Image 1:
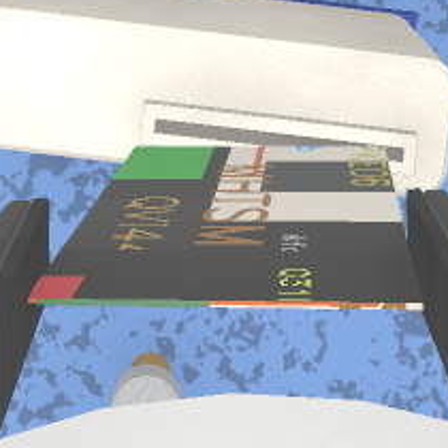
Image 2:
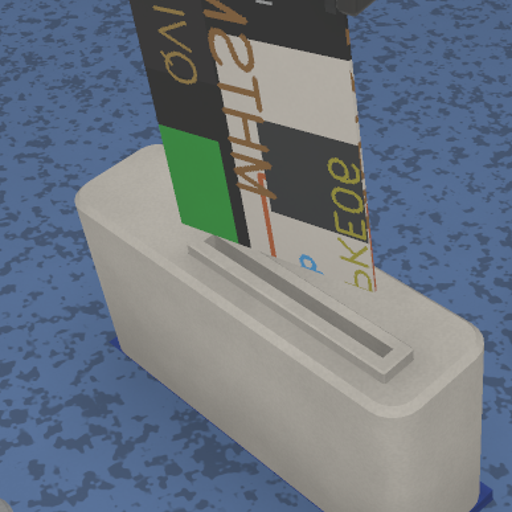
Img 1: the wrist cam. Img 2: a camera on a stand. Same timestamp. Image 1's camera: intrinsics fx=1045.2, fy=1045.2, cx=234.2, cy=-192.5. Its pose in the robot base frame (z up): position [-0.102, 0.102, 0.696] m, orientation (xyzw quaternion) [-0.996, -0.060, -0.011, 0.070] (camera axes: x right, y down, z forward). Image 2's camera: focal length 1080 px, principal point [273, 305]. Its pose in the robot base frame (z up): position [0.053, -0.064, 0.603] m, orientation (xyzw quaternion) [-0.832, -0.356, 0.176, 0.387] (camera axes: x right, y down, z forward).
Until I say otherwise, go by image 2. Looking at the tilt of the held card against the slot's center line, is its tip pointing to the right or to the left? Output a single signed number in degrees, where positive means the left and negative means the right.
-1

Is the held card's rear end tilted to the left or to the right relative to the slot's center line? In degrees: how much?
Left, 1°

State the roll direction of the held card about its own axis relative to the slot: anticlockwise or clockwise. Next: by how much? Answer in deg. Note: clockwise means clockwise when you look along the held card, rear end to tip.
Anticlockwise, 8°

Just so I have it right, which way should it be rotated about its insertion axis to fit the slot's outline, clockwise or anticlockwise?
Clockwise

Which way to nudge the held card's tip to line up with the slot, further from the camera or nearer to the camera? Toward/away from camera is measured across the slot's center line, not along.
Nearer

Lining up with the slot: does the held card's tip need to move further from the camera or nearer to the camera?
Nearer

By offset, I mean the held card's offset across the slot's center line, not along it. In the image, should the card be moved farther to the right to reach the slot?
Yes

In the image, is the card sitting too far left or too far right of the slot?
Left

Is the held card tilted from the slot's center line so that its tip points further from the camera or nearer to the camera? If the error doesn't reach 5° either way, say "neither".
Nearer
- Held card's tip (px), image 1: [258, 148]
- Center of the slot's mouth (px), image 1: [279, 140]
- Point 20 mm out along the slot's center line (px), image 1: [284, 170]
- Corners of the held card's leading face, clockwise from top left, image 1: [141, 145], [377, 146], [377, 150], [141, 150]
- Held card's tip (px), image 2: [273, 255]
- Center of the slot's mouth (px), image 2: [292, 291]
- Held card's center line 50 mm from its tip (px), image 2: [235, 41]
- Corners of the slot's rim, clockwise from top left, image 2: [203, 241], [213, 233], [393, 349], [382, 358]
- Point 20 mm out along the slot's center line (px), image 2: [282, 222]
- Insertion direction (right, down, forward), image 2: [0.11, 0.70, 0.70]
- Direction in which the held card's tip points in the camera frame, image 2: [0.14, 0.78, 0.61]
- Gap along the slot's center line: 0.0077 m
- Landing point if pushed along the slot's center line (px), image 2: [277, 281]
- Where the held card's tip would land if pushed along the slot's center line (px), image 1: [257, 137]

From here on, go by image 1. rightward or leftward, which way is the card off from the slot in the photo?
leftward

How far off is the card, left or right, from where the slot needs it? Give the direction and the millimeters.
4.8 mm left

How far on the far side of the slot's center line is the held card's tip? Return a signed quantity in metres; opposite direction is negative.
-0.0015

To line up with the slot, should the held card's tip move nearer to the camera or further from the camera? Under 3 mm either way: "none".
none
